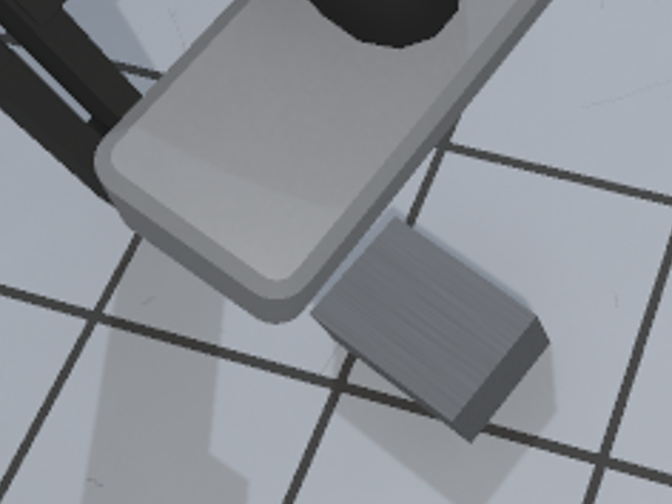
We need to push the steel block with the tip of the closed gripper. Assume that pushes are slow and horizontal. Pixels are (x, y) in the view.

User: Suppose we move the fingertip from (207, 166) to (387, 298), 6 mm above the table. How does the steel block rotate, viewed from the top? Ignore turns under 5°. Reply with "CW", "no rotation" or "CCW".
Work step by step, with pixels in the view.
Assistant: In the view, it goes mostly right.
The center of mass is at (432, 328).
The push's line passes through the center of mass.
Pushing right, through the center of mass, slides it with almost no turn.
Answer: no rotation
